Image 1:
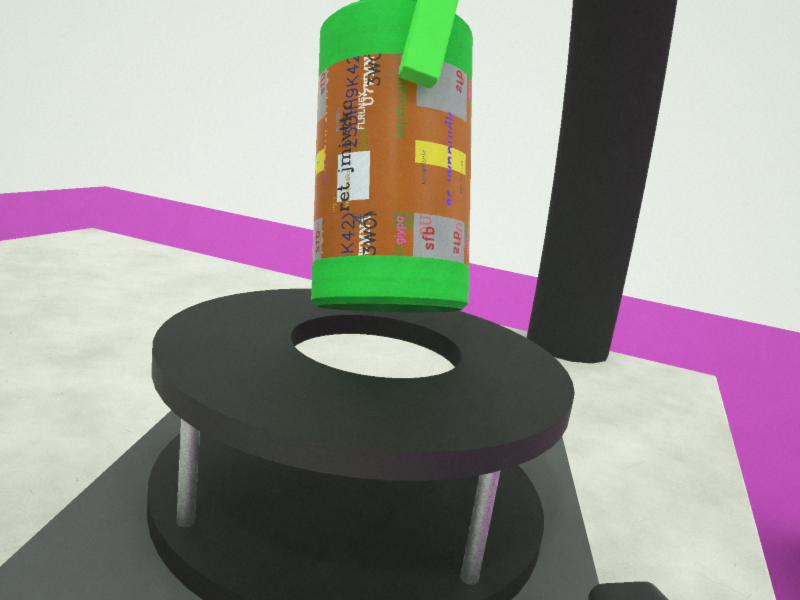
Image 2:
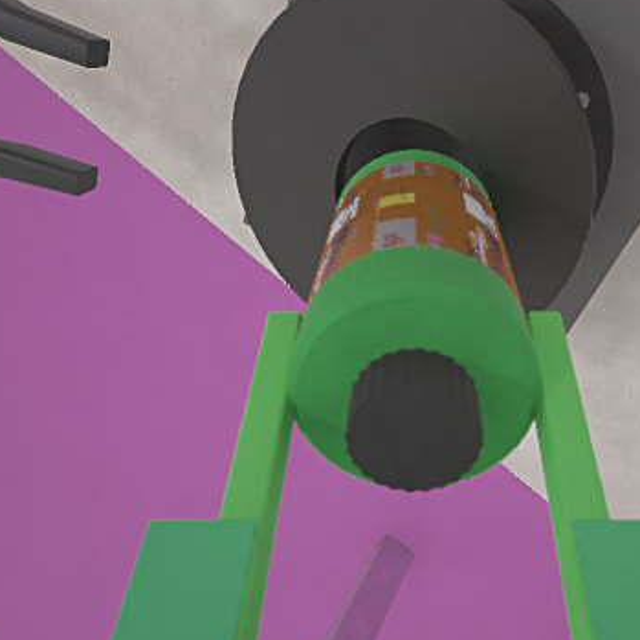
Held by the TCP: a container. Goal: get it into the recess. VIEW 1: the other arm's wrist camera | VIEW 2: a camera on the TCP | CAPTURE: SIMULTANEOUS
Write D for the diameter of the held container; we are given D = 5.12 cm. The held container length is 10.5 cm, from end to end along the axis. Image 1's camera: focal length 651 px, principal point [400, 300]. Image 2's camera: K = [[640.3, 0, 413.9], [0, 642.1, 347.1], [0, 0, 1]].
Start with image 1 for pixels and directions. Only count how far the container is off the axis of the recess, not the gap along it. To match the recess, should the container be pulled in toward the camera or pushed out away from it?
Pulled in

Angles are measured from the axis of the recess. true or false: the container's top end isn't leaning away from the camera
false

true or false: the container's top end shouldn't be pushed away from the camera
true

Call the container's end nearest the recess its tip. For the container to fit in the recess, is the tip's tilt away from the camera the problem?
No

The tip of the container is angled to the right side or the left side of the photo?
It is angled to the right side.

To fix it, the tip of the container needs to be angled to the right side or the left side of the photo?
It needs to be angled to the left side.

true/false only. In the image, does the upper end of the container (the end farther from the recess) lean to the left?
true

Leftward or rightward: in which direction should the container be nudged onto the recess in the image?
Leftward
